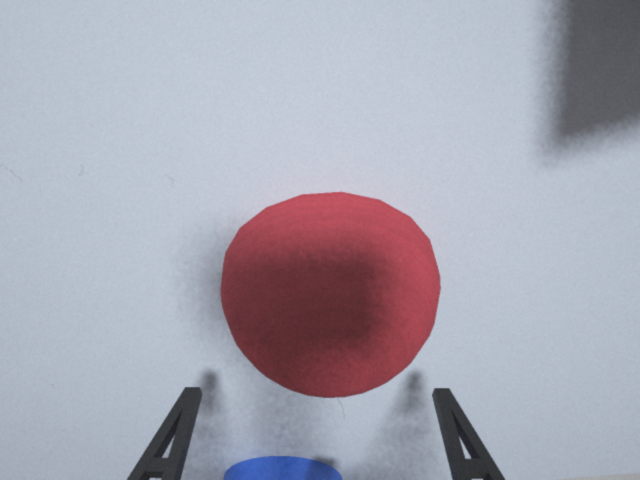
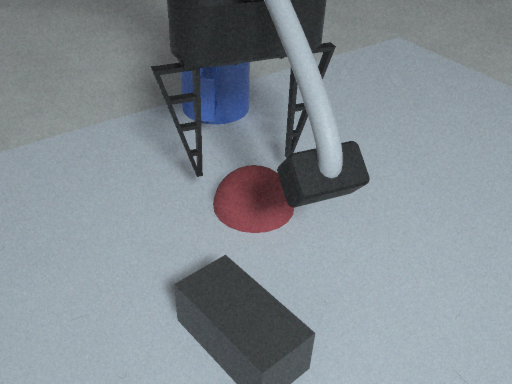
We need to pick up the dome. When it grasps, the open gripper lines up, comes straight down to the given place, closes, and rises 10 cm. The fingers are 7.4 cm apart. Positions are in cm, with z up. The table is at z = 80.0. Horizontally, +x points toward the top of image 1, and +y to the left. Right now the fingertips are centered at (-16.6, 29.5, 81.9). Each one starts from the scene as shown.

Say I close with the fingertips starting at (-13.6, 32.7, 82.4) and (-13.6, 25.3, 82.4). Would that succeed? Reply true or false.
false

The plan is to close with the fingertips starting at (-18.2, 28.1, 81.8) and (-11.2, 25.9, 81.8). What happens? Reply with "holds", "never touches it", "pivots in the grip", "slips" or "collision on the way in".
slips
